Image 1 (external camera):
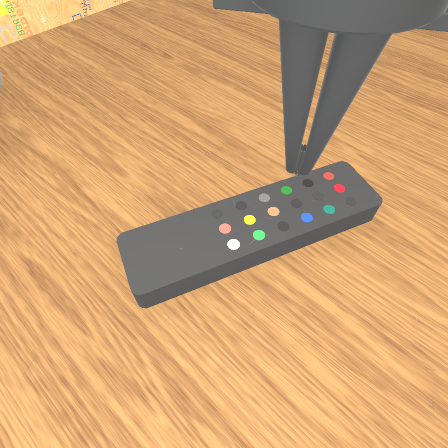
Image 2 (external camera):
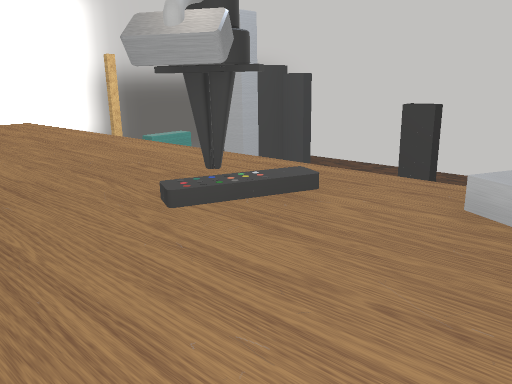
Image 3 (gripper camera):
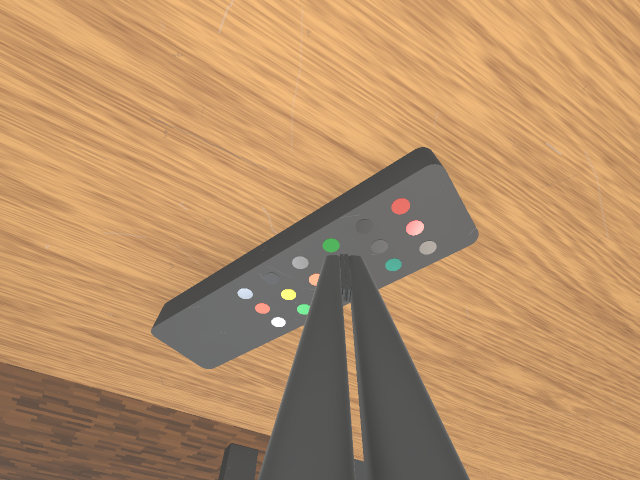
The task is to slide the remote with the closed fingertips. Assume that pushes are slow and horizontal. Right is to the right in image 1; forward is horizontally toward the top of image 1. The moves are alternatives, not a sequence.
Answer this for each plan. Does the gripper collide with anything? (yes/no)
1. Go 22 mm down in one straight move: yes
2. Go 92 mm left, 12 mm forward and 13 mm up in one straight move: no
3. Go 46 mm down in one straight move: yes
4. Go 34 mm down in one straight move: yes
